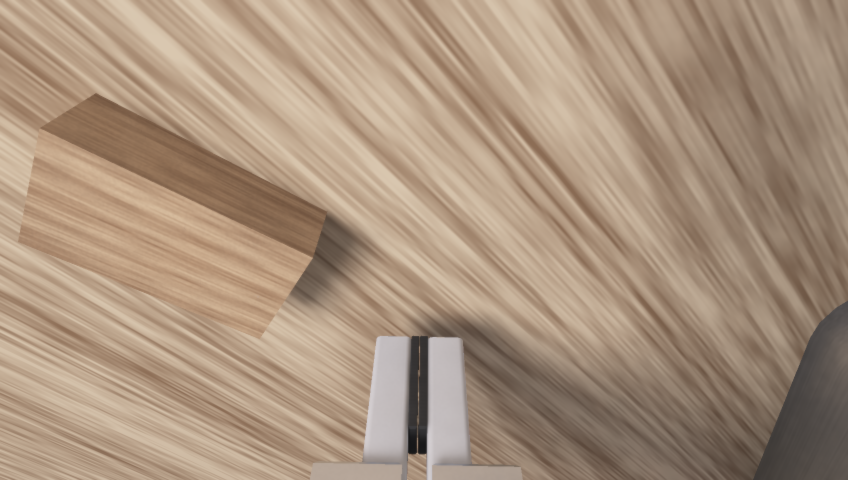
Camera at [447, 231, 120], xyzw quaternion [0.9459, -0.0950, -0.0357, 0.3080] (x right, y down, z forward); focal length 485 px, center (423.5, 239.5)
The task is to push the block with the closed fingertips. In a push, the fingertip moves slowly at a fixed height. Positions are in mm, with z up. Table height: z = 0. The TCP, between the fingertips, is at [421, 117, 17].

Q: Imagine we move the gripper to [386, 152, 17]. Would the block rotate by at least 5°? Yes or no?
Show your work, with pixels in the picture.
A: The push goes from [419, 348] to [268, 282].
In the picture, it goes mostly left.
The center of mass is at [184, 225]. Projected to the push's height, it's at [174, 239].
The push's line passes through the center of mass.
Pushing left, through the center of mass, slides it with almost no turn.
Answer: No
